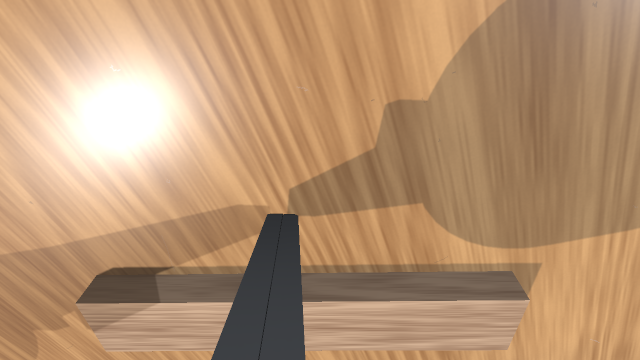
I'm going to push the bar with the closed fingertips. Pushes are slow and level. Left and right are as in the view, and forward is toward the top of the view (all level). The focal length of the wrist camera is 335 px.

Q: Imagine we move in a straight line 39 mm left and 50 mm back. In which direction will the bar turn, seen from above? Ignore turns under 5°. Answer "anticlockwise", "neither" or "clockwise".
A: anticlockwise
